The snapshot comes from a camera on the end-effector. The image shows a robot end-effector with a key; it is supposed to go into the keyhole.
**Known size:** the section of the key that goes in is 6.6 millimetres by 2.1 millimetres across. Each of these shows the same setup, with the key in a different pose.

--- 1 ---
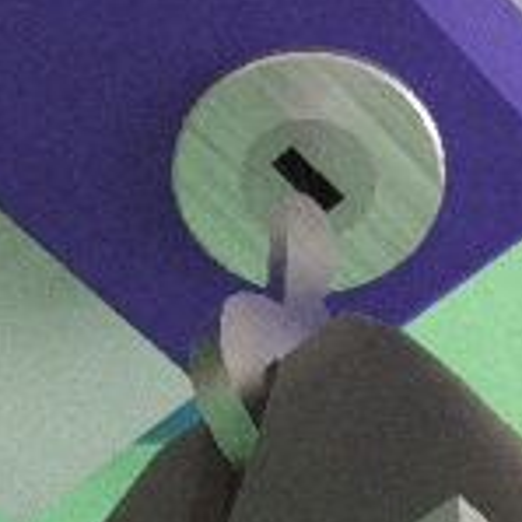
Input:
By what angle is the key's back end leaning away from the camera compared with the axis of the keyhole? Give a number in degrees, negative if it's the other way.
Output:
0
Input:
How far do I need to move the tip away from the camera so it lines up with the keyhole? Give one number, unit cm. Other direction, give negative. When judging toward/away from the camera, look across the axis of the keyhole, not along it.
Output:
0.00
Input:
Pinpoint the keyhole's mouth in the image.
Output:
(307, 180)

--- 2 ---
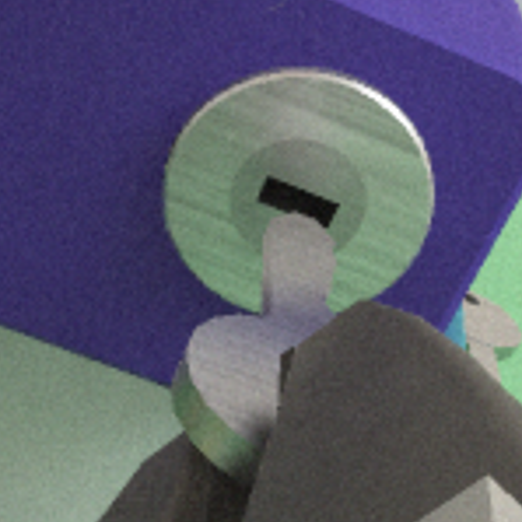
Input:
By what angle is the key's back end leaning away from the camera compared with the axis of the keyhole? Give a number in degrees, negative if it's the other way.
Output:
0
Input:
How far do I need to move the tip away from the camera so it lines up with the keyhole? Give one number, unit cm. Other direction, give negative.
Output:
-0.01
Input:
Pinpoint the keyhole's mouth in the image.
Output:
(298, 202)

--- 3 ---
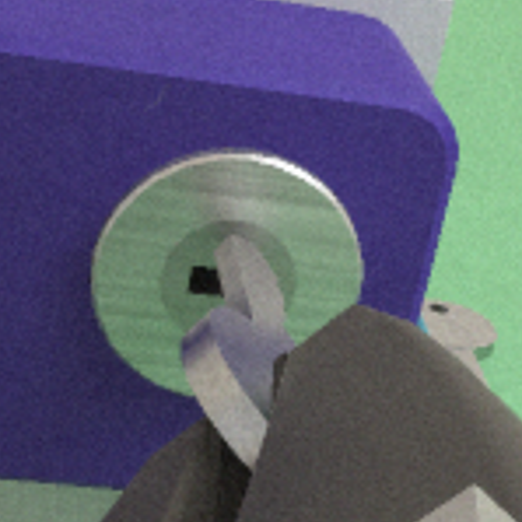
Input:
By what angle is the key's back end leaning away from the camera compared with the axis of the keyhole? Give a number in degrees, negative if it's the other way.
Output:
-1
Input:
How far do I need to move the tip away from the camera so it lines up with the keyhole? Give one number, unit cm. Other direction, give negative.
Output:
0.30
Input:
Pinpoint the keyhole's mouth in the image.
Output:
(228, 283)

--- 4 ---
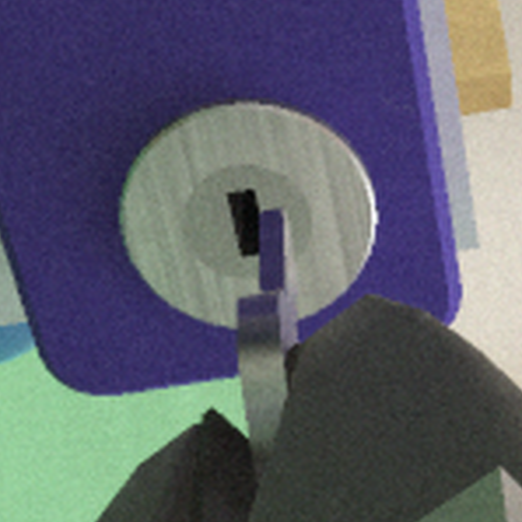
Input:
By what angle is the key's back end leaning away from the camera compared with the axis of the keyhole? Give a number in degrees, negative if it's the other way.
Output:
-1
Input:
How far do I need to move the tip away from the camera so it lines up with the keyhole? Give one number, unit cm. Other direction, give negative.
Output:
0.63
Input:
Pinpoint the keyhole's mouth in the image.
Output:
(247, 223)

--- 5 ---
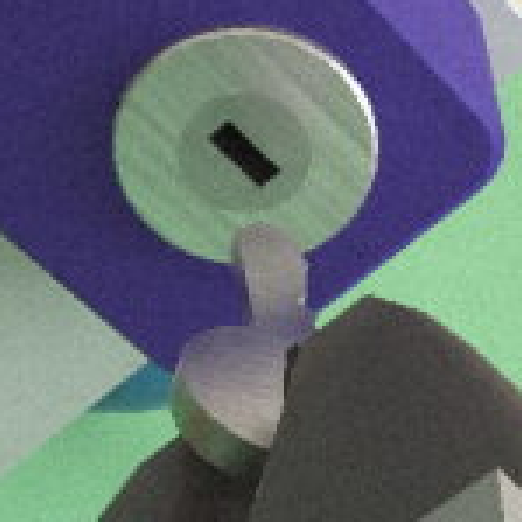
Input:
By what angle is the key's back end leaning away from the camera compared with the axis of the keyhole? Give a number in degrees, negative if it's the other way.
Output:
-7
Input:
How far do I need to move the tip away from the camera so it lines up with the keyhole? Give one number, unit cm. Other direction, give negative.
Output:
-0.24
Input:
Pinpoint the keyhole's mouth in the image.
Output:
(244, 154)

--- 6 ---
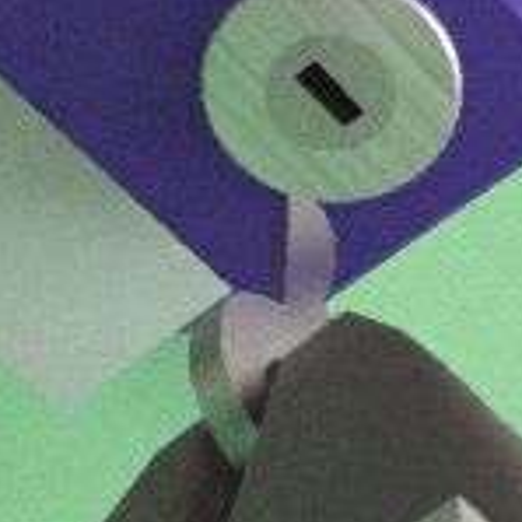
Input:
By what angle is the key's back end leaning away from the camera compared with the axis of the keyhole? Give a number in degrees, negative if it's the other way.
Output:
-5
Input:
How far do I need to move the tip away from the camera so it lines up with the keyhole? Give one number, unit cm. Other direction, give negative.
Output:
-0.24
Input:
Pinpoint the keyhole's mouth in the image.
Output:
(329, 94)
